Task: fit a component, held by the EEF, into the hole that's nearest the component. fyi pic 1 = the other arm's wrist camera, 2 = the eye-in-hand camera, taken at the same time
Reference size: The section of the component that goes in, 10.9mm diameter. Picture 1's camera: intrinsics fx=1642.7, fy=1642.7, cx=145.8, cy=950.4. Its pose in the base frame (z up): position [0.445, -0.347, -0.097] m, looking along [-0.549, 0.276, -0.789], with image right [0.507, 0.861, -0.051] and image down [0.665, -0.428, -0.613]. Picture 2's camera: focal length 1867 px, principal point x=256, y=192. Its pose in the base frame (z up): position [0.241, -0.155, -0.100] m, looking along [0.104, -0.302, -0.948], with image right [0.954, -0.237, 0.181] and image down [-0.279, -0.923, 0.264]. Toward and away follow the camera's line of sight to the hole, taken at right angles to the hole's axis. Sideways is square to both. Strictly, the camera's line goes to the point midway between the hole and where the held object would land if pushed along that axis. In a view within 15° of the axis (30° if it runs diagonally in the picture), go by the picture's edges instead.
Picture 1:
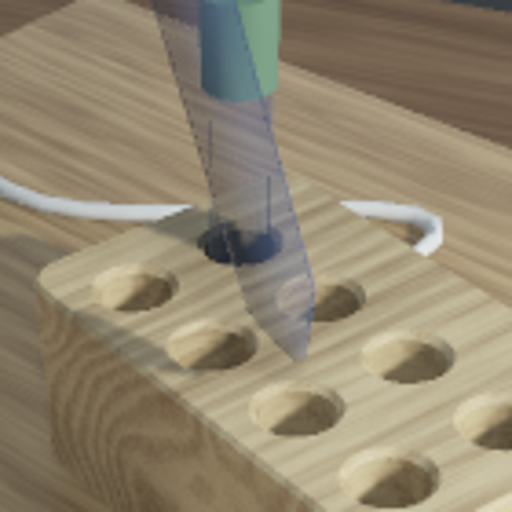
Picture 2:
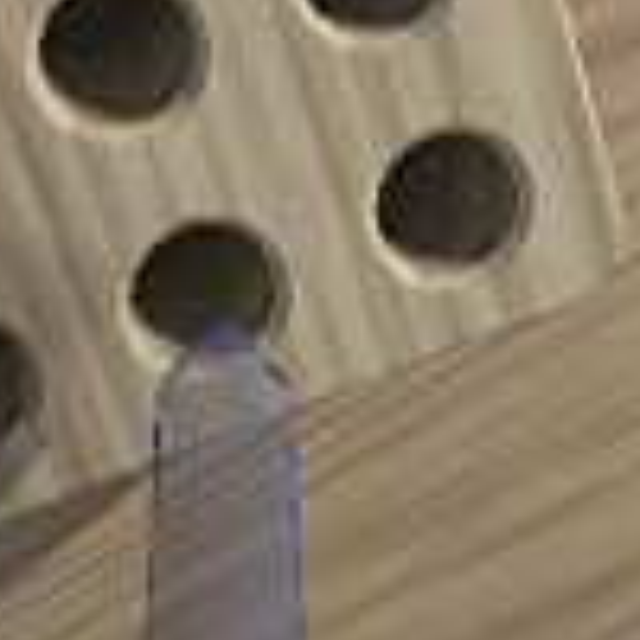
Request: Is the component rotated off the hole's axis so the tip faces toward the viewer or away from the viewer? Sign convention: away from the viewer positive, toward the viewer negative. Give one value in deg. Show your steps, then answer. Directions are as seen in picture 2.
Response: Tip at x=224, y=335
30 mm back along its center line: x=225, y=575
If it were straight, that would be at x=295, y=482
The difference has a component of 61.2 px away from the viewer
At about 12.88 px/mm, that's 61.2 / 12.88 = 4.8 mm
Its rear end leans asin(4.8 / 30) = 9° that way, so its tip points toward the viewer
Answer: -9
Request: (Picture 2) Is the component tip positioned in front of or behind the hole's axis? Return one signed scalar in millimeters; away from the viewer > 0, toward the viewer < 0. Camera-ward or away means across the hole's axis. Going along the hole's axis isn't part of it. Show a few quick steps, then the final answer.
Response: Picture 2: tip at x=224, y=335, hole at x=205, y=299
Picture 1: tip at x=298, y=356, hole at x=296, y=408
Let g be the gap along the axis, d the offset away from picture 2's camera, and s the offset to the right in picture 2
s ≈ 0.1 mm
In picture 2 it looks 3.4 mm out along the axis: 0.35 g + 0.94 d = 3.4
In picture 1 it looks 7.8 mm out along the axis: 0.83 g - 0.39 d - 0.4 s = 7.8
Solving: g = 9.5 mm, d = 0.1 mm
Answer: 0.1
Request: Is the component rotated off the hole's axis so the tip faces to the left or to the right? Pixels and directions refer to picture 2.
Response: Right
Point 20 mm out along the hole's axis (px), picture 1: x=299, y=295
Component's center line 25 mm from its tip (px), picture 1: x=254, y=206
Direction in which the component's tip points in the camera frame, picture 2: [-0.02, -0.49, 0.87]
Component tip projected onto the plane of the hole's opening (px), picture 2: x=206, y=299
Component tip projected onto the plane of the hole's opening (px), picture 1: x=297, y=408
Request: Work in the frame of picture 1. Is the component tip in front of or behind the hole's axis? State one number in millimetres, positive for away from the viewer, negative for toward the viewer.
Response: -0.1
